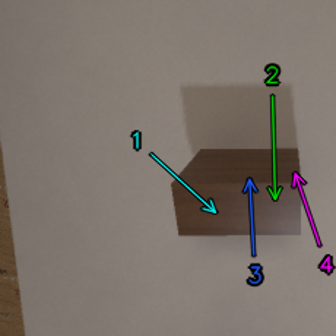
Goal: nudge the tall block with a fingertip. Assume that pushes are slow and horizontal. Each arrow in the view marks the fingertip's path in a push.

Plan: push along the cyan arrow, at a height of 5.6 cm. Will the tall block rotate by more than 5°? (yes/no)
yes
